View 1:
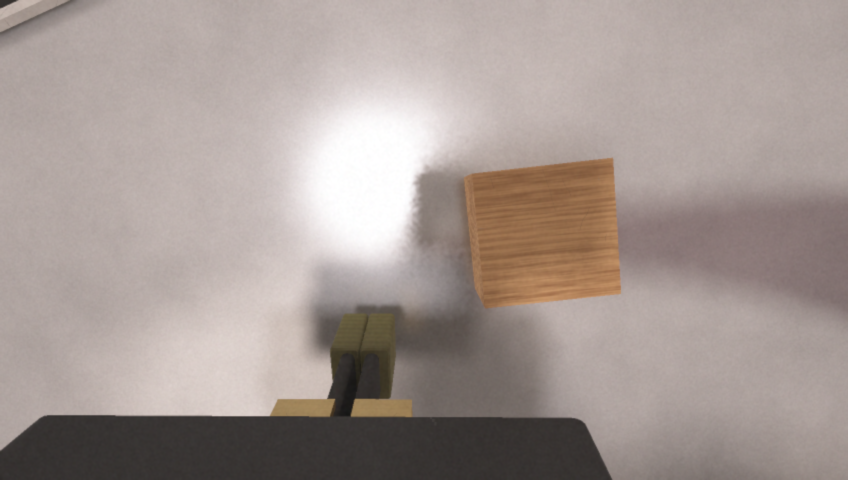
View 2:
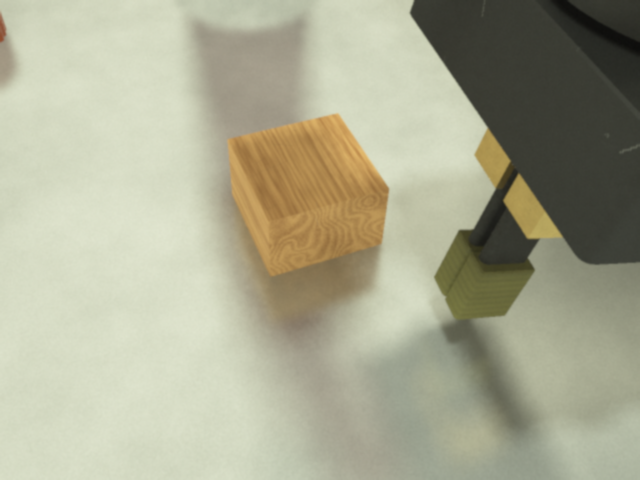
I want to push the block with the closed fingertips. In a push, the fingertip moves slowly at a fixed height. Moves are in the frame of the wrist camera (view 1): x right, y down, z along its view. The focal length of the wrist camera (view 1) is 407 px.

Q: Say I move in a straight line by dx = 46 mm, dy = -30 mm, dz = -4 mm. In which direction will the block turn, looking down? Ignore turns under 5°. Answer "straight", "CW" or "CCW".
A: straight
